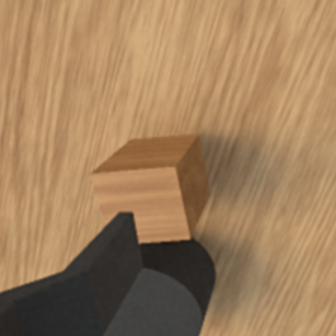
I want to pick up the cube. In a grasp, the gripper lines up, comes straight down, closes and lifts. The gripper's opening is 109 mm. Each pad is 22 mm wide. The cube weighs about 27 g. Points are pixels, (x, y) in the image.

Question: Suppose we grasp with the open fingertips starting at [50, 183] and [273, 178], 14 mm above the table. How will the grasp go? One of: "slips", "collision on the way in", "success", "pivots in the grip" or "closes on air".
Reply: success
